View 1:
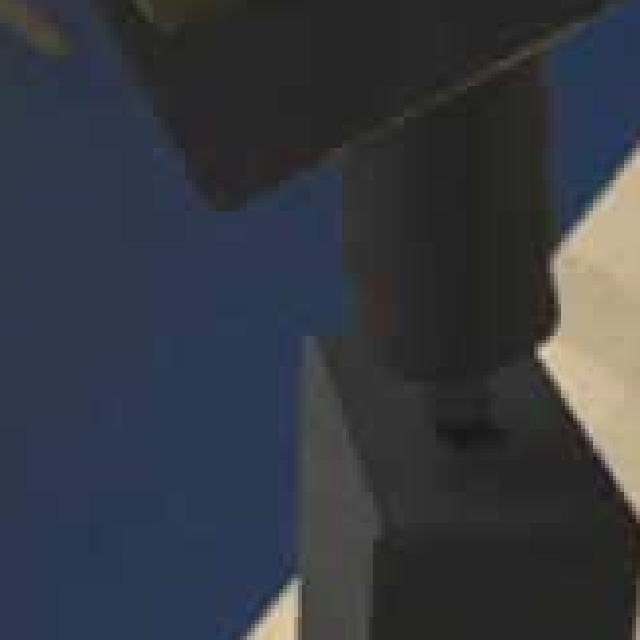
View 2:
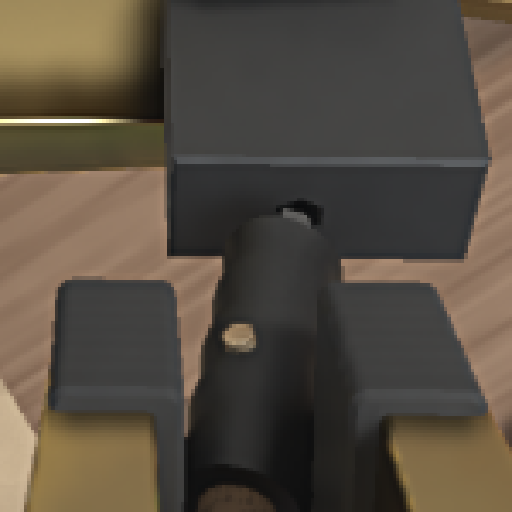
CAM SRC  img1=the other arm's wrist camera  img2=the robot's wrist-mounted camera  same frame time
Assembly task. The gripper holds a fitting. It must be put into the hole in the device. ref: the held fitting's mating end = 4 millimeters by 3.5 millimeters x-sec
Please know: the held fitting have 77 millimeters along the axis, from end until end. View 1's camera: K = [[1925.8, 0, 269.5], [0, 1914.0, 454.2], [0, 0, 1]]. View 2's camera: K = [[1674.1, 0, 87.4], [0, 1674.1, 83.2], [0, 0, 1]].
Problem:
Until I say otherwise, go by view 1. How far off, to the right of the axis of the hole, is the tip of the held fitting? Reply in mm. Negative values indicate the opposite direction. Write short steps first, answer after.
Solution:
Tip at (458, 406), hole at (475, 431)
Gap along the axis ≈ 1.9 mm
Pushed straight in, it lands at (456, 439)
Its miss has a component of 18.1 px to the left
Scale that way ≈ 18.93 px/mm
Offset = 18.1 / 18.93 = 1.0 mm
Answer: -1.0

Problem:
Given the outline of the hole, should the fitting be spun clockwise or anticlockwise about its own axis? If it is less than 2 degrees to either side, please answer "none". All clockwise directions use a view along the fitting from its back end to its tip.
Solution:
Clockwise

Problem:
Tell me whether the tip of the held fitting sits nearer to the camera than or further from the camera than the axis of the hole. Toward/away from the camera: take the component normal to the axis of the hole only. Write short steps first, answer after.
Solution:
View 1: tip at (458, 406), hole at (475, 431)
View 2: tip at (290, 225), hole at (298, 217)
Let g be the gap along the axis, d the offset away from view 1's camera, and s the offset to the right in view 1
s ≈ -1.0 mm
In view 1 it looks 1.3 mm out along the axis: 0.91 g + 0.41 d = 1.3
In view 2 it looks -0.8 mm across the axis (right is positive): 0.93 d - 0.37 s = -0.8
Solving: g = 2.0 mm, d = -1.3 mm
Answer: Nearer

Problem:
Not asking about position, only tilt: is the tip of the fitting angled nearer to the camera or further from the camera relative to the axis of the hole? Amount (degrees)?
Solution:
Further, 13 degrees

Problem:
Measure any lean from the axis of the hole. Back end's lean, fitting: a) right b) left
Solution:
b
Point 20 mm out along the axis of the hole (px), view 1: (499, 61)
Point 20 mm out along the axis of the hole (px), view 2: (317, 416)
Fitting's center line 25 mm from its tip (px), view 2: (249, 451)
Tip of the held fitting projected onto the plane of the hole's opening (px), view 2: (288, 208)

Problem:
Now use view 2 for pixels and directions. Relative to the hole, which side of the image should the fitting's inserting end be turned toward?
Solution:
Left
